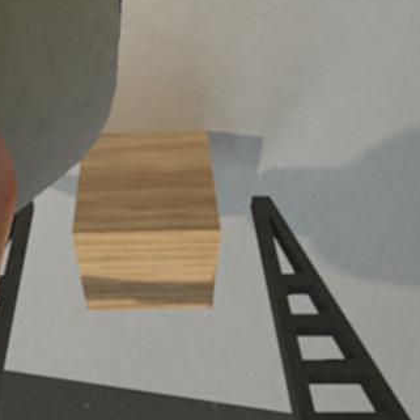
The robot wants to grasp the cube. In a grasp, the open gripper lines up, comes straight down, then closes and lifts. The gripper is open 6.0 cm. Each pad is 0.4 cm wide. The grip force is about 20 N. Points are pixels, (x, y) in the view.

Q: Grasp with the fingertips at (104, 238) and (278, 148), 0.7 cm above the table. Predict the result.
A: It slips out as the fingers close.
